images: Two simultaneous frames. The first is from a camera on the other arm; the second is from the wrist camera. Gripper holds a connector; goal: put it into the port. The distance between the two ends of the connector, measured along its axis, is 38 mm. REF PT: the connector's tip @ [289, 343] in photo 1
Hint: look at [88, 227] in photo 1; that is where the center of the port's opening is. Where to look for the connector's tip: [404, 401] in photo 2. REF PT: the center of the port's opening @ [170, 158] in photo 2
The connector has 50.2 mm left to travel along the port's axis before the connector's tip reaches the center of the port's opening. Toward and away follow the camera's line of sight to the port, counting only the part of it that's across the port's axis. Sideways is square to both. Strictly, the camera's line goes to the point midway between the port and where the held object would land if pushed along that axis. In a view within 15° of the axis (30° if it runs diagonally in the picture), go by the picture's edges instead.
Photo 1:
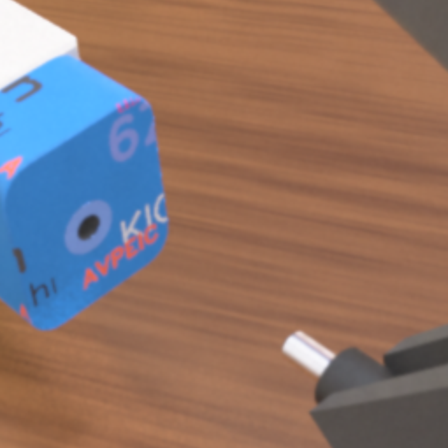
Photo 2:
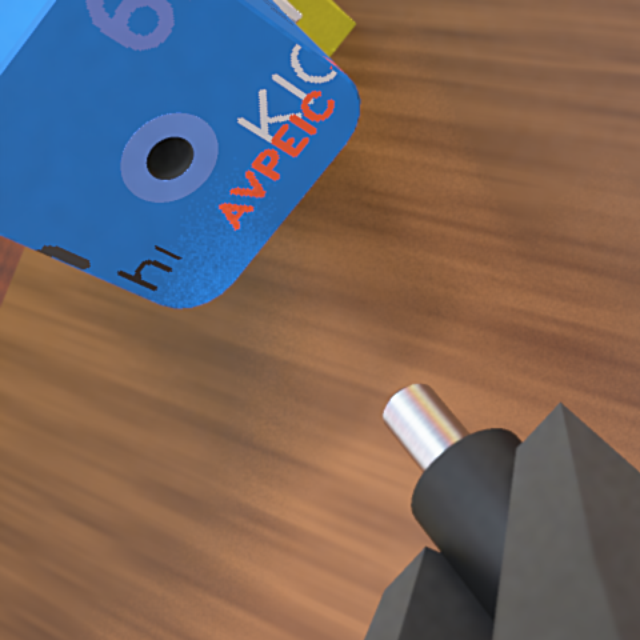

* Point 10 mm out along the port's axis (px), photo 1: [121, 251]
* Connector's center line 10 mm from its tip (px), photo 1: [333, 373]
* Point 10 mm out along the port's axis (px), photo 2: [207, 205]
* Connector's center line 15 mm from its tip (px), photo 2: [492, 508]
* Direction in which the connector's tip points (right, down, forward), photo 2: [-0.56, -0.62, 0.55]
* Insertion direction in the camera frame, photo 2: [-0.56, -0.62, 0.55]
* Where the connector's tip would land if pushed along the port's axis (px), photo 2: [180, 127]
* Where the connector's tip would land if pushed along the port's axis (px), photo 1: [102, 211]

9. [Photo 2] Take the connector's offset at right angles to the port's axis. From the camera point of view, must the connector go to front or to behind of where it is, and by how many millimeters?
To behind, 2.6 mm

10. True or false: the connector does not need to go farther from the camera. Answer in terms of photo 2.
False

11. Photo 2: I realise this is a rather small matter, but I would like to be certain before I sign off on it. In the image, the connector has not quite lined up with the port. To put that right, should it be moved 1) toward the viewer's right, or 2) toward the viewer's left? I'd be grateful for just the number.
2

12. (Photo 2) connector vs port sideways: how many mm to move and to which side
3.1 mm, left
